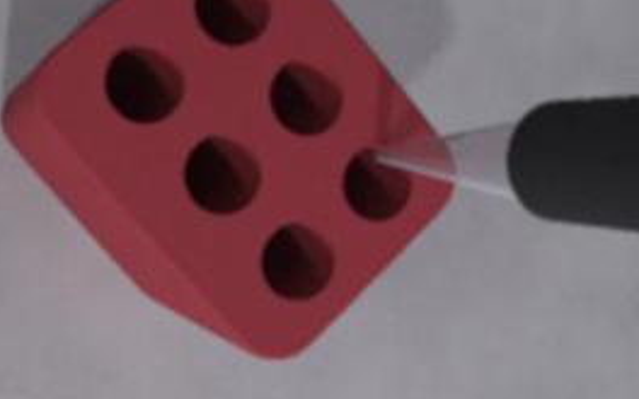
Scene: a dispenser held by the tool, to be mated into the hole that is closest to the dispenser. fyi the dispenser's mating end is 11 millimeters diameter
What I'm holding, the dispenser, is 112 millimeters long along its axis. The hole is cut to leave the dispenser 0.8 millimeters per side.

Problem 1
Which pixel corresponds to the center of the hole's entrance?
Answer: [377, 183]
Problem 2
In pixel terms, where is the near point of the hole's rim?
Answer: [341, 184]
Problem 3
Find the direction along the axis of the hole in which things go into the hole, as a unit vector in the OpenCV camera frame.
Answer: [-0.38, 0.05, 0.92]
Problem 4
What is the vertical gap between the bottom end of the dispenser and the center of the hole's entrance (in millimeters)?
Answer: 1 mm
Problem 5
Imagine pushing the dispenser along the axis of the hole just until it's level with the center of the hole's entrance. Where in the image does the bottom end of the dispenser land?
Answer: [379, 154]
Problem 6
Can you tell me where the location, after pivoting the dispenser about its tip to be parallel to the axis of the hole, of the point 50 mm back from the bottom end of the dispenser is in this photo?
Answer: [561, 146]
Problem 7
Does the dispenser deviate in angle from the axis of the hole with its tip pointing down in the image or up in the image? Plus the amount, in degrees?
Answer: Up, 2 degrees
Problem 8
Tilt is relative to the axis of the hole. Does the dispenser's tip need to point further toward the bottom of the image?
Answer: Yes
